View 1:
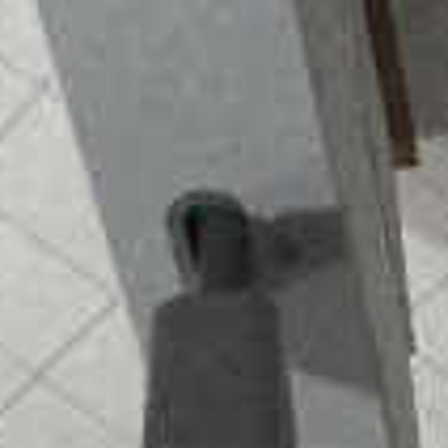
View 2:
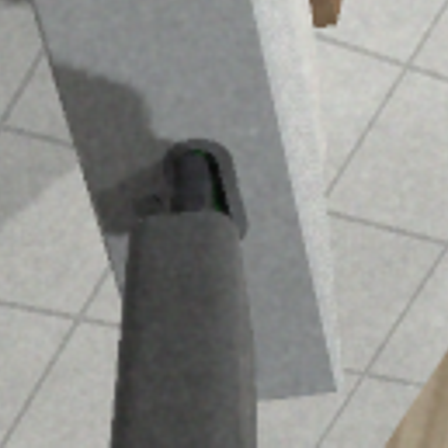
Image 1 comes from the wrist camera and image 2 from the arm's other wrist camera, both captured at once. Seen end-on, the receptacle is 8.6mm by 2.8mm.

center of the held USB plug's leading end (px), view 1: (227, 260)
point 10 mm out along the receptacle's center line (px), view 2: (203, 328)
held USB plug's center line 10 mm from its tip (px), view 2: (192, 328)
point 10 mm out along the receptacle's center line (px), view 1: (212, 425)

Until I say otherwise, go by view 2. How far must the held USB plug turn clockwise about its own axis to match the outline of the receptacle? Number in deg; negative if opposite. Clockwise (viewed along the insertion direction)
-4

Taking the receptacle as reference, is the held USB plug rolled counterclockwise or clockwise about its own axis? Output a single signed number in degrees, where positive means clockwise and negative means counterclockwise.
4
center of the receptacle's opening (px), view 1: (215, 256)
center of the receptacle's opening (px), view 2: (205, 195)

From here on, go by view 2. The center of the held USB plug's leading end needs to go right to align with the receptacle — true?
yes

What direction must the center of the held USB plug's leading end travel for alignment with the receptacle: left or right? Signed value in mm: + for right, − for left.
0.7
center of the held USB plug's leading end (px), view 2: (195, 195)
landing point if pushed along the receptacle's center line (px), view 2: (195, 193)
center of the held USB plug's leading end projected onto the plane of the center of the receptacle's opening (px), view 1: (227, 258)

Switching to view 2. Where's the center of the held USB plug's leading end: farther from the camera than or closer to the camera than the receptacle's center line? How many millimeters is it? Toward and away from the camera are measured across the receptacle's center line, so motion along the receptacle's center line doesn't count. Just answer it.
0.1 mm closer
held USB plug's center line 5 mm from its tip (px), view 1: (226, 340)

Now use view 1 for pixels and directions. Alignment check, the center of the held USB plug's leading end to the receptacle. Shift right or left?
left

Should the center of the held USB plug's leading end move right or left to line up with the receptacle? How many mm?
0.7 mm left
